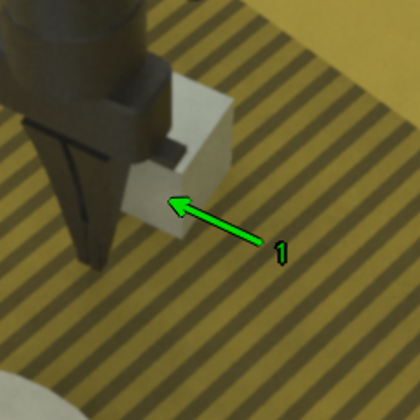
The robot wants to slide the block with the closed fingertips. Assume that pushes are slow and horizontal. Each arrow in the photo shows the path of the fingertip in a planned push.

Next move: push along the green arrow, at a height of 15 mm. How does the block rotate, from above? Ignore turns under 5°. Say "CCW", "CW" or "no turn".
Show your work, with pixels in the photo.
The push goes from (259, 242) to (172, 201).
In the photo, it goes mostly left.
The center of mass is at (172, 154). Projected to the push's height, it's at (173, 170).
The push's line passes below the center of mass.
Pushing left, below the center of mass, turns it clockwise.
Answer: CW
